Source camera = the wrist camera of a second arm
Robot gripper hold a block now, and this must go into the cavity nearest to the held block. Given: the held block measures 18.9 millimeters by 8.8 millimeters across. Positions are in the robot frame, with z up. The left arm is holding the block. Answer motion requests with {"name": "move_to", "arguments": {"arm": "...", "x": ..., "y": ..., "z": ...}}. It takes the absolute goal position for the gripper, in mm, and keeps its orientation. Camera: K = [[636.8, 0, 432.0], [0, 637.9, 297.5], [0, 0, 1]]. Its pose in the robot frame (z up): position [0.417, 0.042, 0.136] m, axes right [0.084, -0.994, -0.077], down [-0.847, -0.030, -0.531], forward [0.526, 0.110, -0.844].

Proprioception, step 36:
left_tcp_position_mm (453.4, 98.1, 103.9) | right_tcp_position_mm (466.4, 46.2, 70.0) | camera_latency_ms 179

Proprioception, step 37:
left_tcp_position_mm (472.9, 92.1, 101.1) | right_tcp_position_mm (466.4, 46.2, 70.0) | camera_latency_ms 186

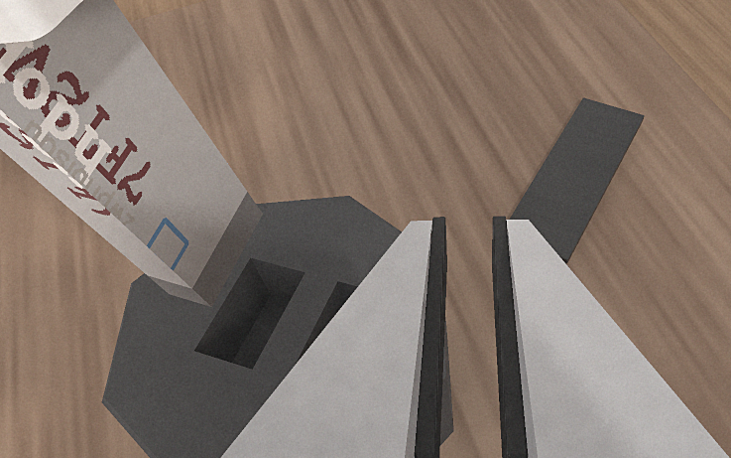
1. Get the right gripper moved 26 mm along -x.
{"name": "move_to", "arguments": {"arm": "right", "x": 440.4, "y": 46.2, "z": 70.0}}
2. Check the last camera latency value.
186 ms
